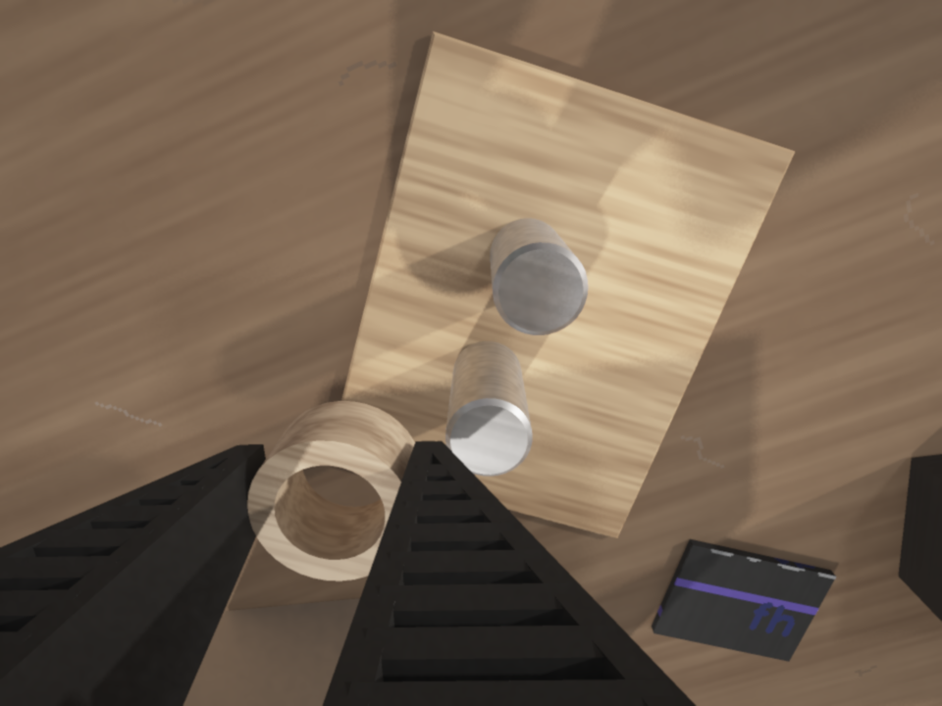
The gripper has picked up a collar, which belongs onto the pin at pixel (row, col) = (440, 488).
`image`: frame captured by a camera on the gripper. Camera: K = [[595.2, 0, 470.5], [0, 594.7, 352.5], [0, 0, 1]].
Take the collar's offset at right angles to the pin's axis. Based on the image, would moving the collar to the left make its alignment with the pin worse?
Yes
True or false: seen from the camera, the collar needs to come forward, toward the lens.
True
